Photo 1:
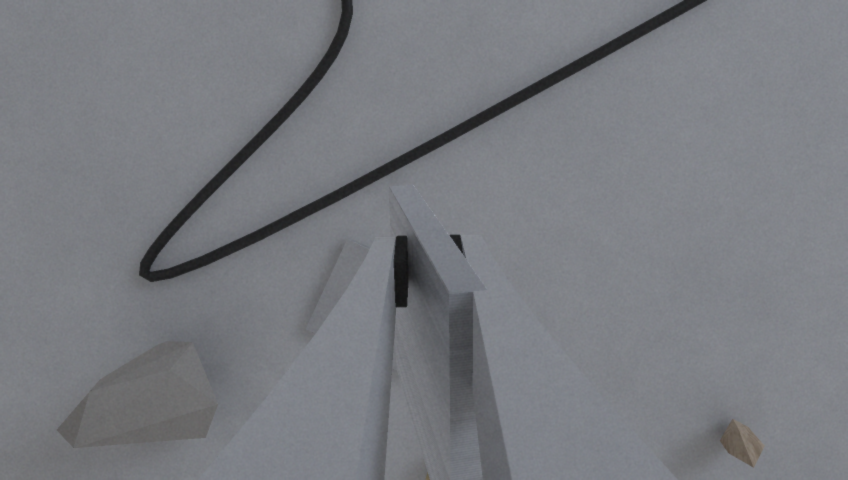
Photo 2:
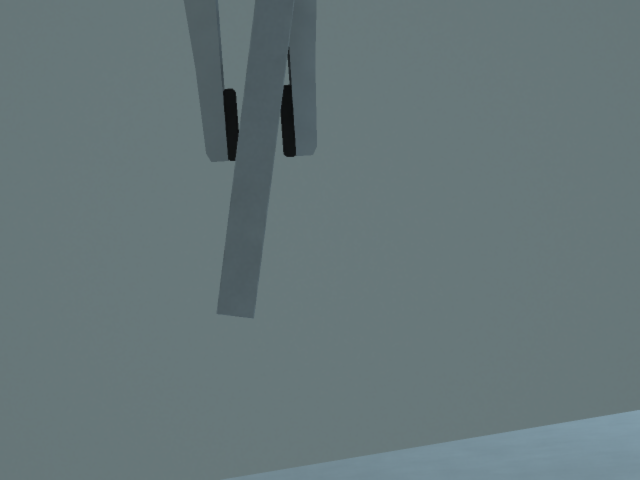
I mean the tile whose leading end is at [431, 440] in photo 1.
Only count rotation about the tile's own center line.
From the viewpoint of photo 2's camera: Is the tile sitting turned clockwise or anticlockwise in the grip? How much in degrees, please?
11° clockwise

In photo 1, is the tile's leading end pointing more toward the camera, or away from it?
away

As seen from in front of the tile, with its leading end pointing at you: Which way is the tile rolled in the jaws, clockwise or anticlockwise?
clockwise
